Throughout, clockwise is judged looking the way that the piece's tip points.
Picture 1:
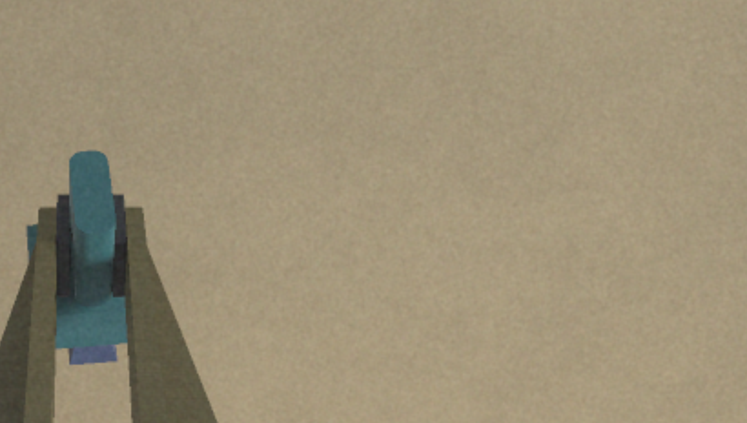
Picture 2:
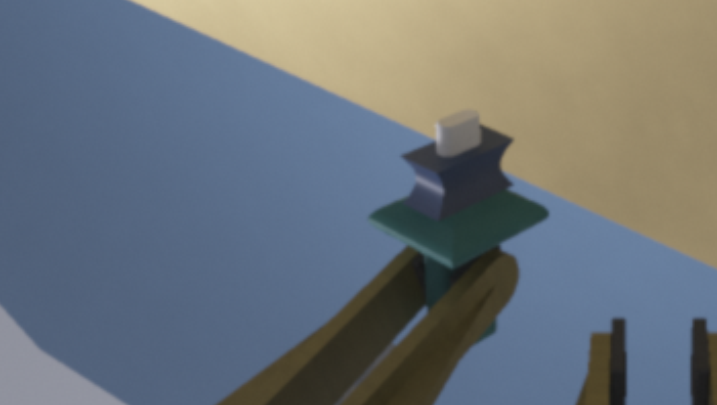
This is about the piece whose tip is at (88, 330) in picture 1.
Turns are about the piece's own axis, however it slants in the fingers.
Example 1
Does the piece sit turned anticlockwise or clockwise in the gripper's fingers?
anticlockwise

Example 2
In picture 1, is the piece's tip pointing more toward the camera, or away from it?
away
